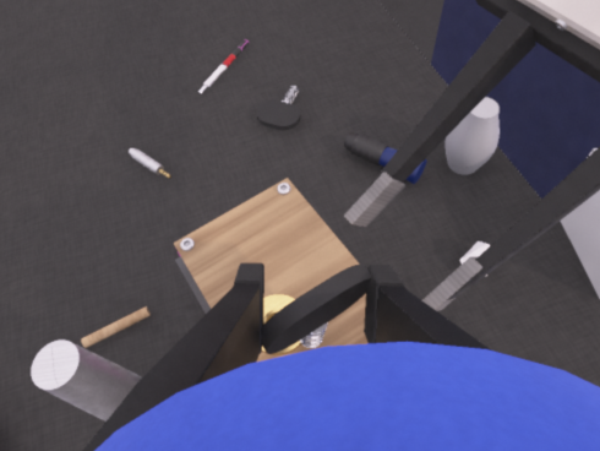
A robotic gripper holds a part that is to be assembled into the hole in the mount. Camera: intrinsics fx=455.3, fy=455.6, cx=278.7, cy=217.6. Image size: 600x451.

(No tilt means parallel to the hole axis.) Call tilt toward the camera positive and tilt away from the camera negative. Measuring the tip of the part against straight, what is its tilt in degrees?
-5°

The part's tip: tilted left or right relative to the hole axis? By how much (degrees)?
5 deg left

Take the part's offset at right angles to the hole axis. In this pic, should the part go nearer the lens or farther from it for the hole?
Farther

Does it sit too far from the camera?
No.

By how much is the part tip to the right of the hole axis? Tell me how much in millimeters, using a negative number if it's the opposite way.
12

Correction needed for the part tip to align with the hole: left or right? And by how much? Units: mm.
12 mm left
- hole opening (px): [277, 323]
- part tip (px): [310, 336]
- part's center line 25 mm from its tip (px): [314, 319]
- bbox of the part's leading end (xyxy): [299, 324, 322, 348]
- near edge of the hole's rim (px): [279, 334]
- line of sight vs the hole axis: 20 deg
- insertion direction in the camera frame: [0.11, 0.53, 0.84]
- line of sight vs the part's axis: 14 deg
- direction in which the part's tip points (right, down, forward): [0.00, 0.47, 0.88]
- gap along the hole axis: 1 mm
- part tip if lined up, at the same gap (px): [277, 322]
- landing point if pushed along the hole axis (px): [310, 336]
